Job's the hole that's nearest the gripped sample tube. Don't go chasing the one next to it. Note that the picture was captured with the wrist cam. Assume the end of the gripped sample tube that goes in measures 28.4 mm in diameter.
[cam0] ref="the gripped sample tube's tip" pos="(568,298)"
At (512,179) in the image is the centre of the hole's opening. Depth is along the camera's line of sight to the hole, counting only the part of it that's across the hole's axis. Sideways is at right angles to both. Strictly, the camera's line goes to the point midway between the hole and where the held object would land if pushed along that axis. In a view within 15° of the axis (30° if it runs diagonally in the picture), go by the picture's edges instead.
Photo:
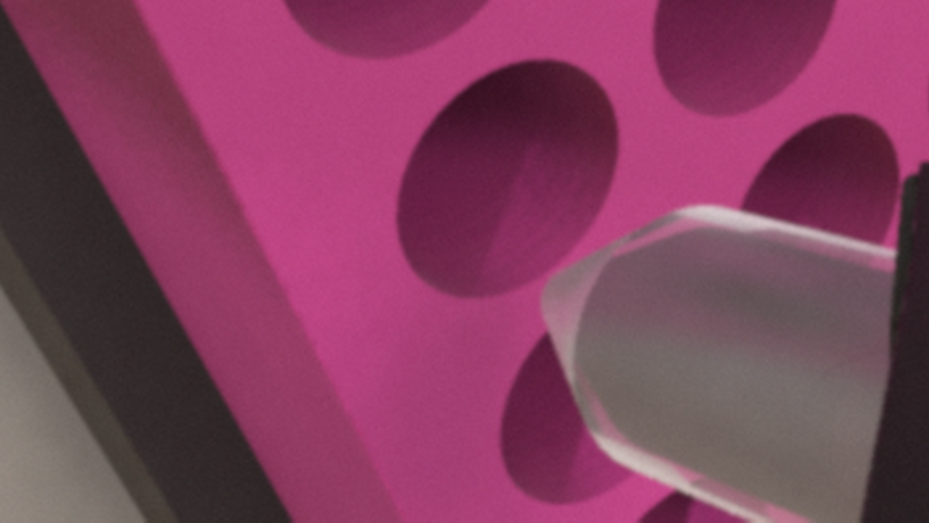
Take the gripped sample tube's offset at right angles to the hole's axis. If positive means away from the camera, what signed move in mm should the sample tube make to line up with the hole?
+4.7 mm
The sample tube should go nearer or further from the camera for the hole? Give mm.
Further, 4.7 mm.
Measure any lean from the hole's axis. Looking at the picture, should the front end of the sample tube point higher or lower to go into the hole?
higher
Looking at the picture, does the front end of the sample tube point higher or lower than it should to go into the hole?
lower
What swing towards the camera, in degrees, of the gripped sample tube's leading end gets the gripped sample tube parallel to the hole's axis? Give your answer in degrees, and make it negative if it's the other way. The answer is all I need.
13
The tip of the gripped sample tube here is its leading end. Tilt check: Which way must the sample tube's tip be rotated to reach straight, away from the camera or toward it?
The tip must be rotated 13° toward the camera.
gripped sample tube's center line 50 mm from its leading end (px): (827,386)
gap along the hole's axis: 25.8 mm
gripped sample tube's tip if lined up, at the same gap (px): (630,260)
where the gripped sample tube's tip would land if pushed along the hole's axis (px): (451,212)
